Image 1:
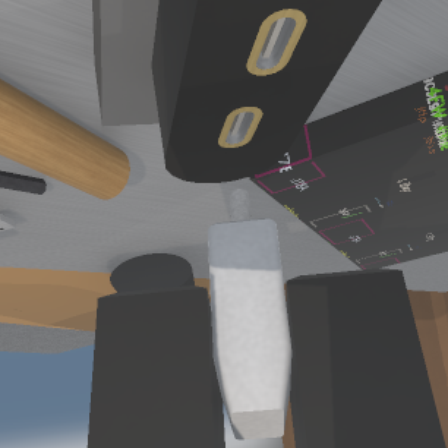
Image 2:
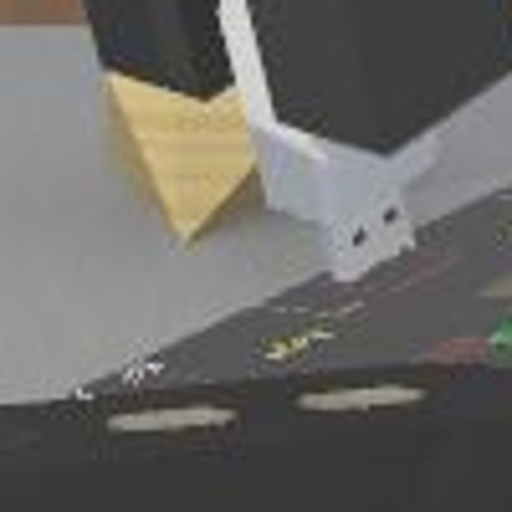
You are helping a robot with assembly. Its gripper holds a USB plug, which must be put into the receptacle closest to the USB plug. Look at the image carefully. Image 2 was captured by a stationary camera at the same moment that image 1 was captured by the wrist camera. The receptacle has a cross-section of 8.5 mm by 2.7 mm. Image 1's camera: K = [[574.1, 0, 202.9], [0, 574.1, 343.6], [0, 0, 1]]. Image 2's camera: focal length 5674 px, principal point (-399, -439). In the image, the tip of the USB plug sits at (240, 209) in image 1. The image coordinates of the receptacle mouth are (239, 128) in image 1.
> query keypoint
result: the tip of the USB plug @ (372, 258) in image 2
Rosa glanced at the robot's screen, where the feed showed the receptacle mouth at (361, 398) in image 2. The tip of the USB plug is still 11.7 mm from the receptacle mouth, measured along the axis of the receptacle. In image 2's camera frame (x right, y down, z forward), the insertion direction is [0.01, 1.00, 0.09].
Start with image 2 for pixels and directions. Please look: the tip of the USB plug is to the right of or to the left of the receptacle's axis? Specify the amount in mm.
right, 0.8 mm
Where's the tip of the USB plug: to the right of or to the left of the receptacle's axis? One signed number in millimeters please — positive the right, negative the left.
+0.8
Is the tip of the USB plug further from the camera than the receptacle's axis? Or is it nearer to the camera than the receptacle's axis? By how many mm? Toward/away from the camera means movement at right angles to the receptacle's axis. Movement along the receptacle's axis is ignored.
nearer, 1.5 mm
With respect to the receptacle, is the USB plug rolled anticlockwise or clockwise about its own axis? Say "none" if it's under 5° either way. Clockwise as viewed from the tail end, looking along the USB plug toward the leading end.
anticlockwise
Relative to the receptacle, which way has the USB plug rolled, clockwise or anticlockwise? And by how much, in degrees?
anticlockwise, 14.1°
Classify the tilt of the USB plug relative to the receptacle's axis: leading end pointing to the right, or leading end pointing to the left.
right
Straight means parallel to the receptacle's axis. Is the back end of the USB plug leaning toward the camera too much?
Yes
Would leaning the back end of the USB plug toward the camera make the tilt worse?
Yes
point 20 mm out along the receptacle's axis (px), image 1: (261, 267)
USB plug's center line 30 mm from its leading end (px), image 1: (257, 417)
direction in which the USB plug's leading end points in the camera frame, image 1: [-0.03, -0.87, 0.49]
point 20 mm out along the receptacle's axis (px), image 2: (362, 152)
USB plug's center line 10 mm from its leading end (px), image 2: (345, 151)
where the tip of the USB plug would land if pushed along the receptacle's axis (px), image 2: (371, 402)
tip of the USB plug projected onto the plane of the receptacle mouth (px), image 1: (227, 129)
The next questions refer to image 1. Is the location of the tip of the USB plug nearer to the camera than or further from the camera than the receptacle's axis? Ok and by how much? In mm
nearer, 0.5 mm
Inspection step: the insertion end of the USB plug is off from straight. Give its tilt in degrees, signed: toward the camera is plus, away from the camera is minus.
-21.8°
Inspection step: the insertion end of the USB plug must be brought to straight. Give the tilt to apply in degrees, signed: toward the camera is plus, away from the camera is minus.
21.8°
